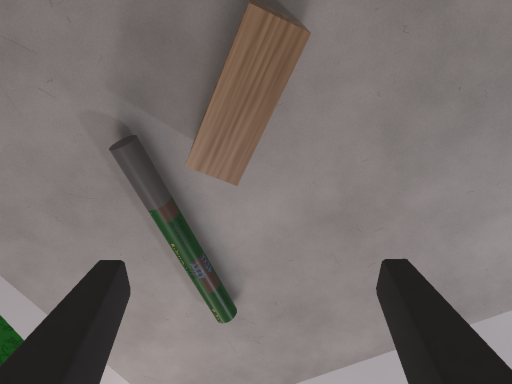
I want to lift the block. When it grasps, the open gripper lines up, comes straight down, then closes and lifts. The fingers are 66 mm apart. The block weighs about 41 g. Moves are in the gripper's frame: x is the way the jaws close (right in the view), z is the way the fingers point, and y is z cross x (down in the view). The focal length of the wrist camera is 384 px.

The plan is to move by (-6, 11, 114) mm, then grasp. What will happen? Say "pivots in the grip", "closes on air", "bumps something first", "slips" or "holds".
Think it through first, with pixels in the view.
Open fingertips: (179, 142) and (303, 142)
Their height above the table: 8 mm
Way in: clear.
The fingers overlap it by 24 mm from their tips.
Width at the pads: 31 mm
Once gripped, the pads press on it about 5° from head-on.
Weight: about 41 g
Center of mass: (243, 95), 31 mm horizontally from the middle of where it's gripped
The pads can hold that.
Answer: holds

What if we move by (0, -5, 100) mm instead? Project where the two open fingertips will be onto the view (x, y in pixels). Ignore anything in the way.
(184, 123) and (321, 123)

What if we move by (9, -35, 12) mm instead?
(155, 132) and (426, 131)

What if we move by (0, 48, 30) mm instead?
(170, 314) and (337, 313)

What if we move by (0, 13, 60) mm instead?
(173, 198) and (333, 198)
